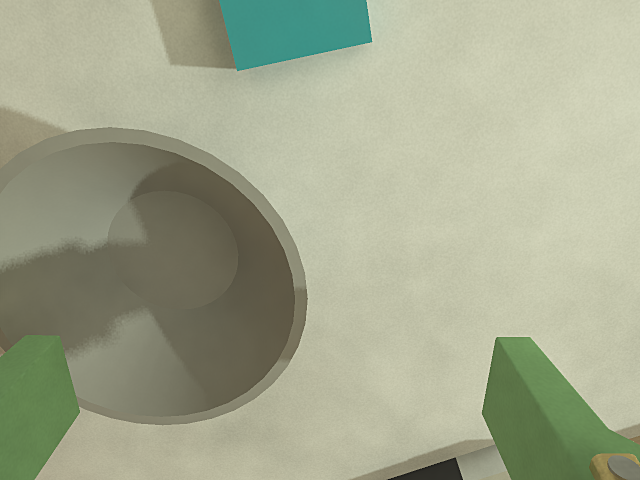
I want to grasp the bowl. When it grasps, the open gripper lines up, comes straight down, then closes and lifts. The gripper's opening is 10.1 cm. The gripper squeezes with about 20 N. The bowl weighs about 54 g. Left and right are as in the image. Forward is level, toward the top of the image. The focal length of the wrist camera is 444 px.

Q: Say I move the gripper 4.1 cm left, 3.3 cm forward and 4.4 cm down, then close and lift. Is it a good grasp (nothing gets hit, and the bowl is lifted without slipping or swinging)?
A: Yes.
